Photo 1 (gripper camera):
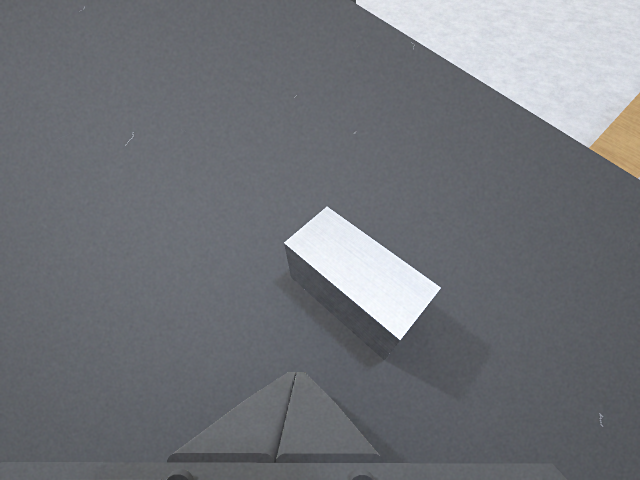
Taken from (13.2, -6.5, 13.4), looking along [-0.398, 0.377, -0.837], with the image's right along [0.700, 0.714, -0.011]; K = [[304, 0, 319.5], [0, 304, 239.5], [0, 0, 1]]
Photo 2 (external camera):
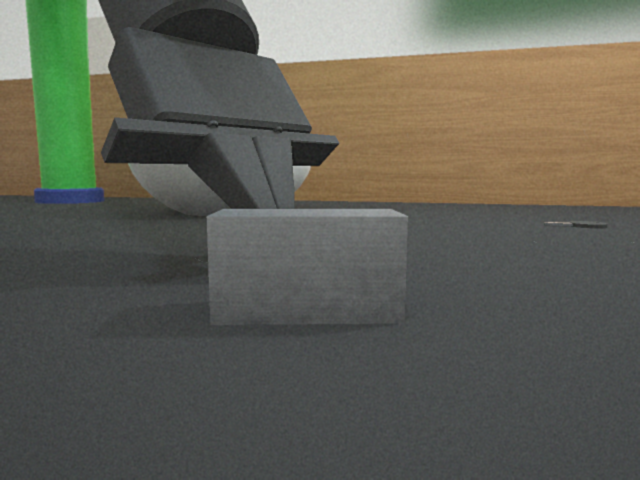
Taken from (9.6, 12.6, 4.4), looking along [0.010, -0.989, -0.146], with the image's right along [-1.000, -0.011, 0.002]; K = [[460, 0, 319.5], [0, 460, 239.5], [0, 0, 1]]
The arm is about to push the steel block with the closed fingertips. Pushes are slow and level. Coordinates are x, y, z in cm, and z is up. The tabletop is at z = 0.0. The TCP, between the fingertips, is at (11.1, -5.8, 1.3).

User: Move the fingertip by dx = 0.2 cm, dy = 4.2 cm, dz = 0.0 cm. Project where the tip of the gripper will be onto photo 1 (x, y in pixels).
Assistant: (375, 304)

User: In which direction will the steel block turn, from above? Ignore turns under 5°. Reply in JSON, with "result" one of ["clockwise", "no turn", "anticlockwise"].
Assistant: {"result": "anticlockwise"}
